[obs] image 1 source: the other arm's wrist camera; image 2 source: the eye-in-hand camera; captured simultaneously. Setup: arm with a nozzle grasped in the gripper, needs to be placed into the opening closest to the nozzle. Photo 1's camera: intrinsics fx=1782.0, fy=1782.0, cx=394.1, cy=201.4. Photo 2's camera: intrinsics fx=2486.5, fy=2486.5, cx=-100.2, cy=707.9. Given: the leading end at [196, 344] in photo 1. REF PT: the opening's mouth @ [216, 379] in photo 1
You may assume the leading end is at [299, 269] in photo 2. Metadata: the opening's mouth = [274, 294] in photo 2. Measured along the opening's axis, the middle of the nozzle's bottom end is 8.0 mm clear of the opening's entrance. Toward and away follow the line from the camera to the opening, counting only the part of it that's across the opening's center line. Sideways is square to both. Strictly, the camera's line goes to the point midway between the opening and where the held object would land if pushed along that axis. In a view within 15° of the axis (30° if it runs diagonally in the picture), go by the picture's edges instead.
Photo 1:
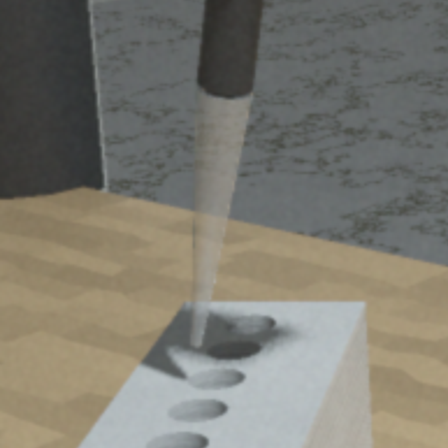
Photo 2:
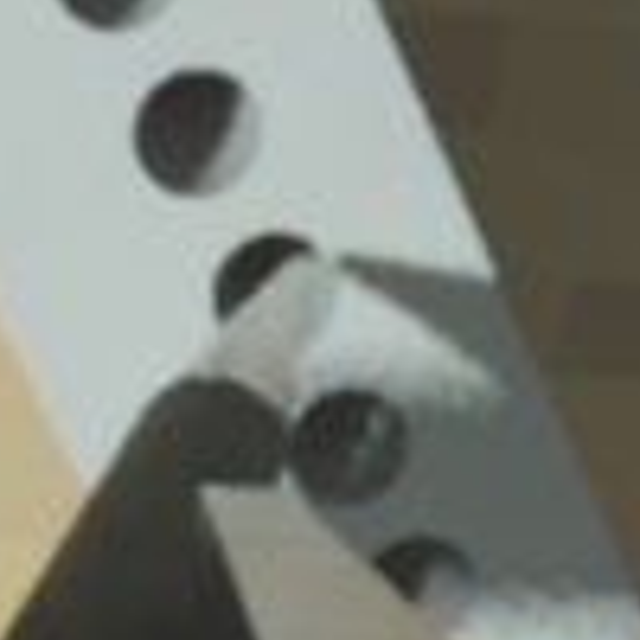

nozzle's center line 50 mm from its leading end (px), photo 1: [224, 87]
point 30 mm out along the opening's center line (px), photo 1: [205, 222]
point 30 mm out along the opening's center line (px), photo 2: [322, 395]
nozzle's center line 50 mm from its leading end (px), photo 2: [209, 449]
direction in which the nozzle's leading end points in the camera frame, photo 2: [0.25, -0.38, 0.89]
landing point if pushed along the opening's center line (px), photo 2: [287, 247]
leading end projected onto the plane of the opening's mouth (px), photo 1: [199, 385]
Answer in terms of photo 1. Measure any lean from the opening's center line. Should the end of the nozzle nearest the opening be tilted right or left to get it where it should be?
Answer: right
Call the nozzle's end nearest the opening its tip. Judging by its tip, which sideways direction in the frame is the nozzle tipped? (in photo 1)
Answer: Left
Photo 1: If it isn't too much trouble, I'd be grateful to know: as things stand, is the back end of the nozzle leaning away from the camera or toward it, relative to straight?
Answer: Toward
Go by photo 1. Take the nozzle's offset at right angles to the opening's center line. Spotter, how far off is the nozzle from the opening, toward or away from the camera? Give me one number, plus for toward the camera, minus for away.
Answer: +2 mm
